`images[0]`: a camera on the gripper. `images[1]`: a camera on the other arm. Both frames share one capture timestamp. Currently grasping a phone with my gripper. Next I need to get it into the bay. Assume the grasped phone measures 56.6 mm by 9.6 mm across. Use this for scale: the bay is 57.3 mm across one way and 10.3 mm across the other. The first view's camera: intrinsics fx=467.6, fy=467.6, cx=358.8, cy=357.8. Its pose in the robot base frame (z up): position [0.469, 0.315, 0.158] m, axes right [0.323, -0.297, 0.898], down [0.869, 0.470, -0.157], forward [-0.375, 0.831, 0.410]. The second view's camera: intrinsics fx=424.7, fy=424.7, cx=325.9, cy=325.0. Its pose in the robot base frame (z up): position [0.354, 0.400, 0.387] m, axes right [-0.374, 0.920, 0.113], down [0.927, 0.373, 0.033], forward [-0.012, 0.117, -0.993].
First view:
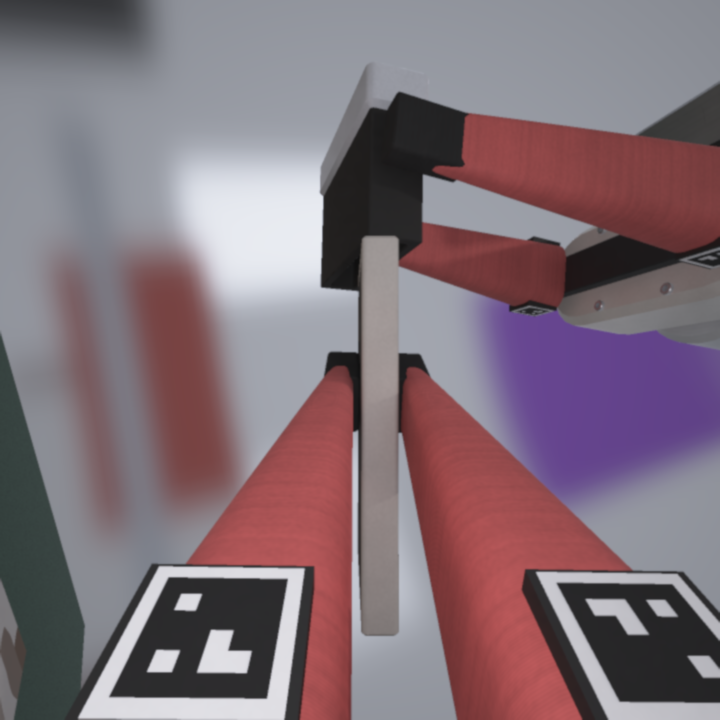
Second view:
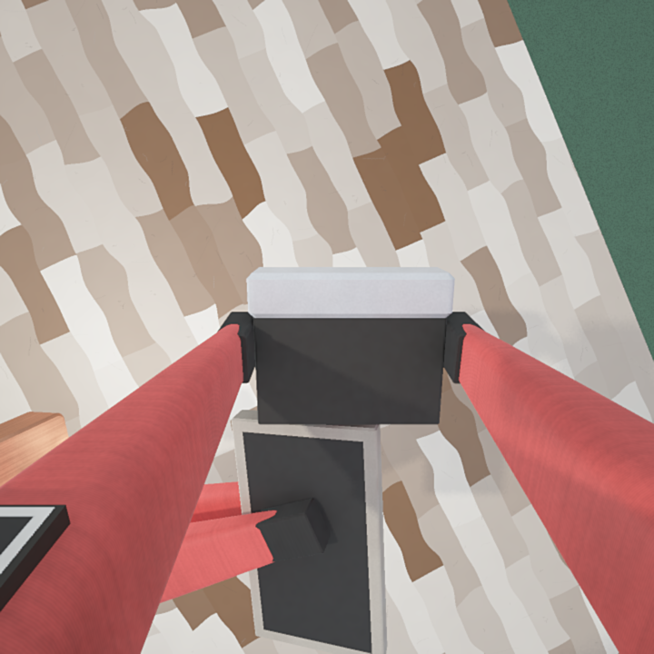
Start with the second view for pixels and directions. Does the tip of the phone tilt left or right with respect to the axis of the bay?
Left
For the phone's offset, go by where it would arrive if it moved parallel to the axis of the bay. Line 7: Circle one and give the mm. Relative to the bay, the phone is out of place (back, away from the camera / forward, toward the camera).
Back, away from the camera, 1.2 mm
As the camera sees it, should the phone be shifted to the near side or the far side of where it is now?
the near side
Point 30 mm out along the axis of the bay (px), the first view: (361, 353)
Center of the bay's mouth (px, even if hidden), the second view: (347, 414)
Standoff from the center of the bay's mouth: 2.2 mm
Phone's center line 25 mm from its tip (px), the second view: (307, 478)
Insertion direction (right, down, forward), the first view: [0.02, -0.99, 0.10]
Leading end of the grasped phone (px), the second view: (303, 418)
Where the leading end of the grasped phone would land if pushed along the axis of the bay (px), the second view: (303, 412)
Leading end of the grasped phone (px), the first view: (374, 261)
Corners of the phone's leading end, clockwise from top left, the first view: (364, 235), (396, 236), (381, 279), (360, 279)
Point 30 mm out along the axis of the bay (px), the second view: (346, 484)
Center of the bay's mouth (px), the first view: (362, 269)
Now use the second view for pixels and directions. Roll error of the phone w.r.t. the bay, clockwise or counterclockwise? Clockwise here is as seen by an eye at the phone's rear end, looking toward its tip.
Counterclockwise
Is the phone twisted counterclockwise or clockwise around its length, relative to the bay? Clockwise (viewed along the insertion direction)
Counterclockwise
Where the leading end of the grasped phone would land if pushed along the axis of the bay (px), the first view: (374, 254)
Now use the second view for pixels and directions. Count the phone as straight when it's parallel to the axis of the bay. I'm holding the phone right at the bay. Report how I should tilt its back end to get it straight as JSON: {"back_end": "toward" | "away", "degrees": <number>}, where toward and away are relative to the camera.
{"back_end": "away", "degrees": 2.2}
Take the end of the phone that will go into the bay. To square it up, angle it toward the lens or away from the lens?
Toward the lens
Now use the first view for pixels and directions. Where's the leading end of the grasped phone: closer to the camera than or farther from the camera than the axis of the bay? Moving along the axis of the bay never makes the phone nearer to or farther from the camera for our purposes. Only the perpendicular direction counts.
Closer
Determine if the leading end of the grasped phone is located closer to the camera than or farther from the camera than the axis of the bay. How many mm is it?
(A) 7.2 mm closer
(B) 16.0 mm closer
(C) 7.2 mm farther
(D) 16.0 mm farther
B
